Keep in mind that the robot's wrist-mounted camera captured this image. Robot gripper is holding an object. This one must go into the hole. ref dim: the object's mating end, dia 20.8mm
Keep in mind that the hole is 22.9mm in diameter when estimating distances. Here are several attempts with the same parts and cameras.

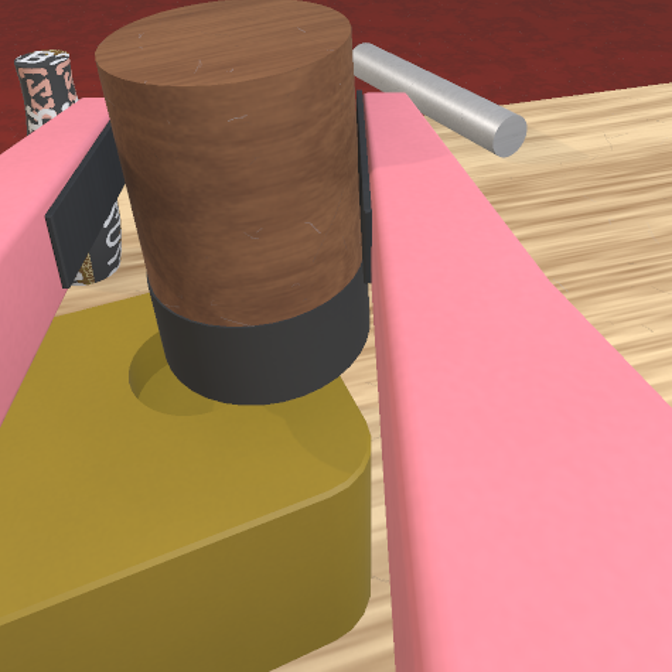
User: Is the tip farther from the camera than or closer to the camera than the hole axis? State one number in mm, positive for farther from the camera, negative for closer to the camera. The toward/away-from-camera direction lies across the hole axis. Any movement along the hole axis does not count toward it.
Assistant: -6.5

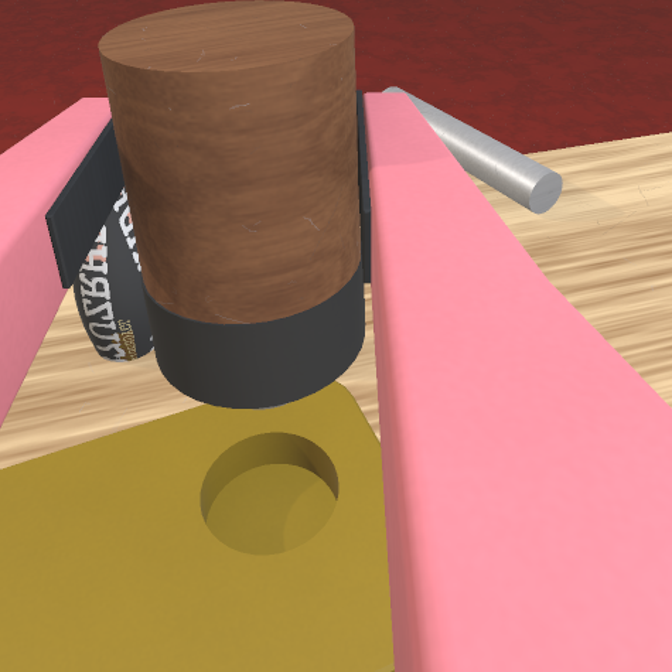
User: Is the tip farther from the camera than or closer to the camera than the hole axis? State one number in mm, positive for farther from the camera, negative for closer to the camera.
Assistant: 5.2

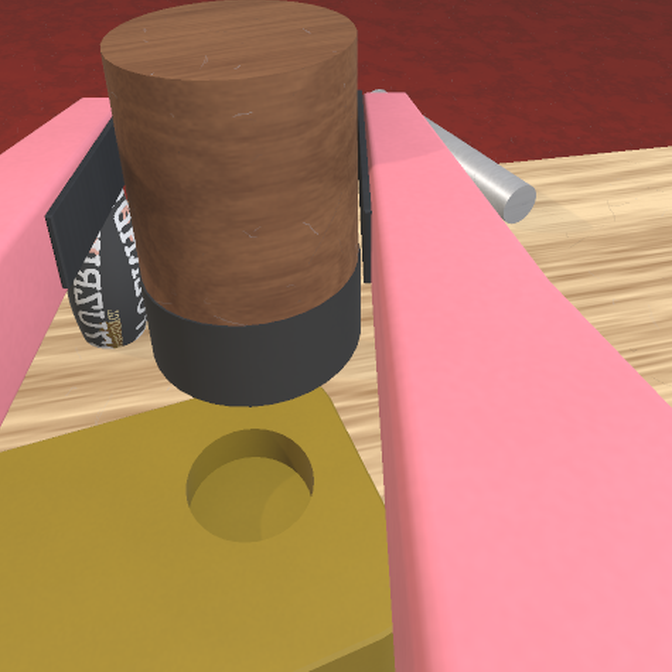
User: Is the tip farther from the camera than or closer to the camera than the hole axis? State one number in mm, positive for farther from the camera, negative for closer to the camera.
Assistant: -0.4

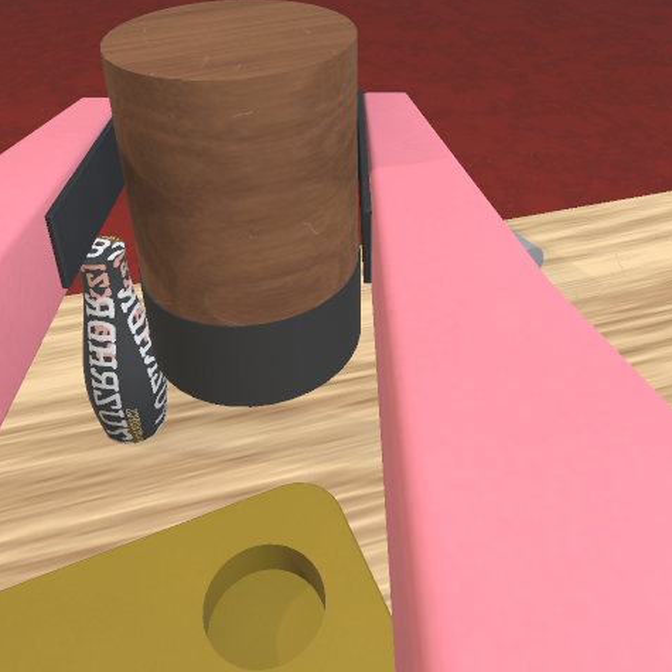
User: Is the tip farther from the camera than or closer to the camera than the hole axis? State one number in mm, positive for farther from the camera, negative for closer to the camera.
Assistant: 5.8

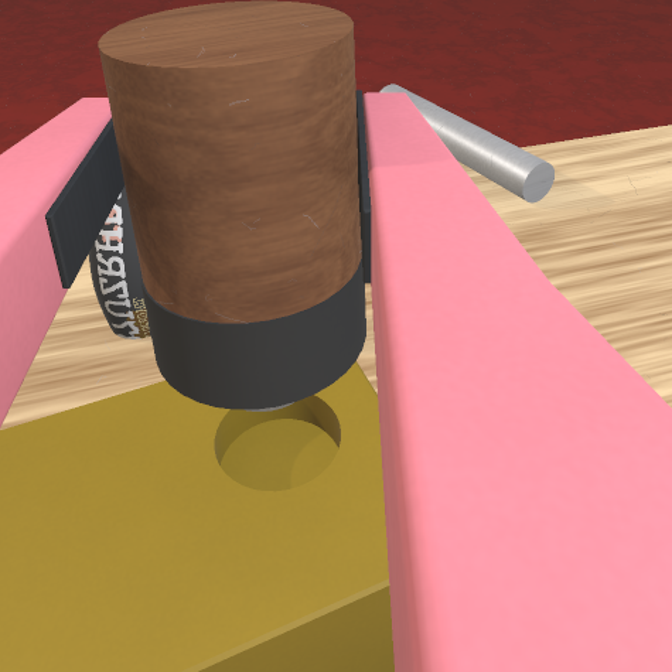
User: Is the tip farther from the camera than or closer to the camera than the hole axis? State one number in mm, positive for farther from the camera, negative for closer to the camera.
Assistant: -7.2

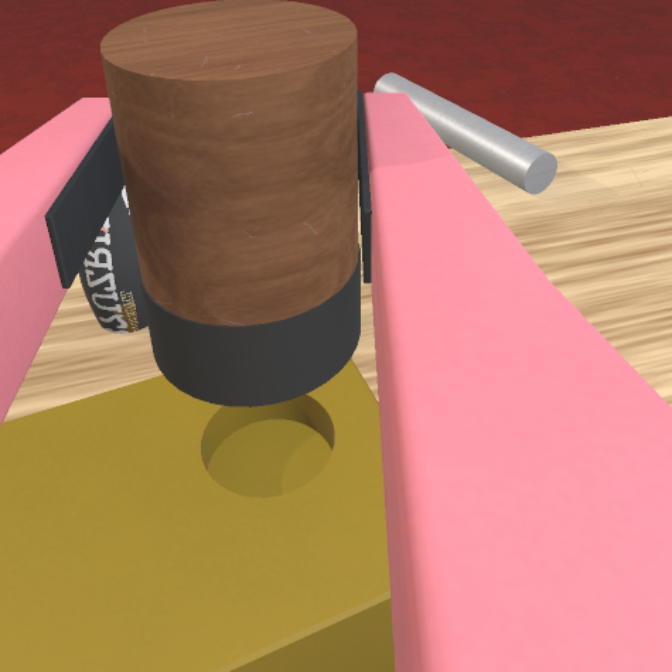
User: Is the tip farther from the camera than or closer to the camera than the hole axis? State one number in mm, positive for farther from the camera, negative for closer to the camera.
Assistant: 0.0

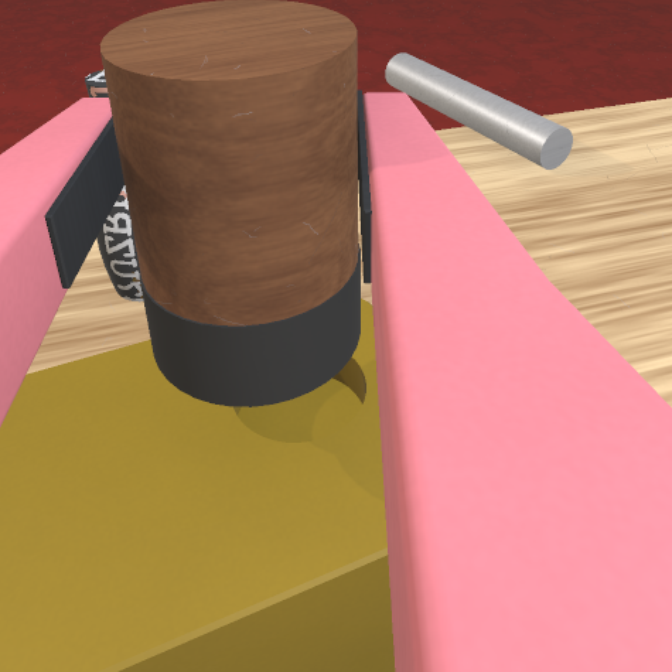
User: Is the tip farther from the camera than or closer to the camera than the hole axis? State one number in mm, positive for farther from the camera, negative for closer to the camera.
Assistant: -2.4

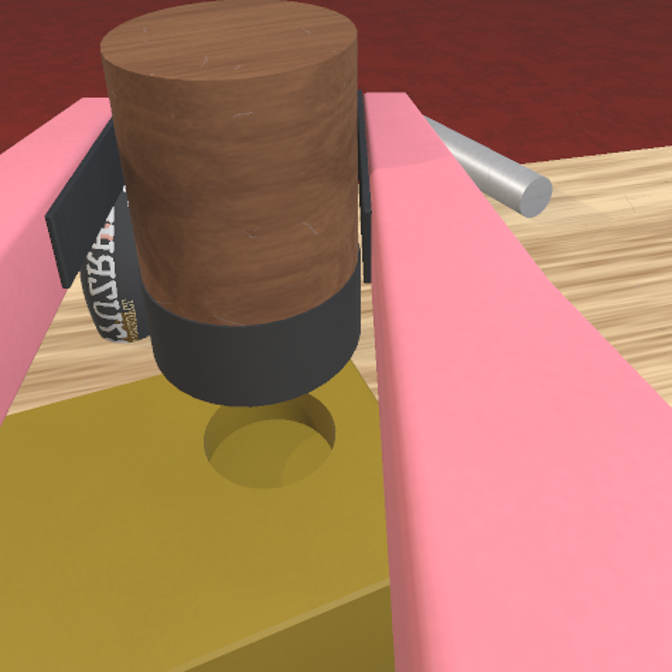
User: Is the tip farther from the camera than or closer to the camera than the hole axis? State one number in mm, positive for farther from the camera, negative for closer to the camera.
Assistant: -2.6
